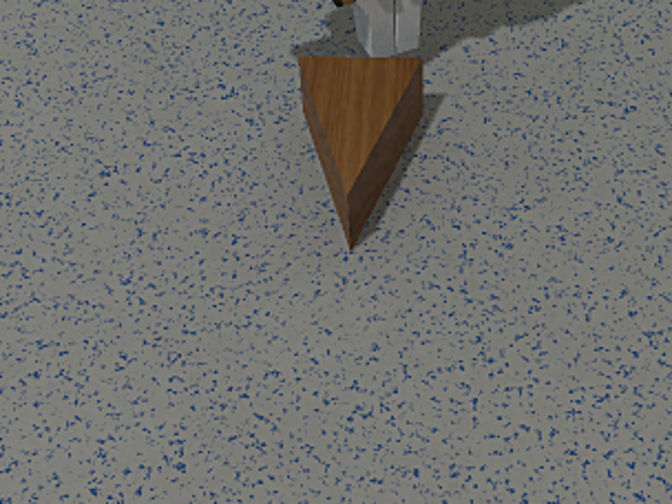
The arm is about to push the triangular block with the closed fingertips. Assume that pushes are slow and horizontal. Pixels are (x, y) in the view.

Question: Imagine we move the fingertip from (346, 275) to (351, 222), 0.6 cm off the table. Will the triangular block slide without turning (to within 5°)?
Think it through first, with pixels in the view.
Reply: In the view, it goes mostly up.
The center of mass is at (357, 128). Projected to the push's height, it's at (358, 143).
The push's line passes through the center of mass.
Pushing up, through the center of mass, slides it with almost no turn.
Answer: Yes
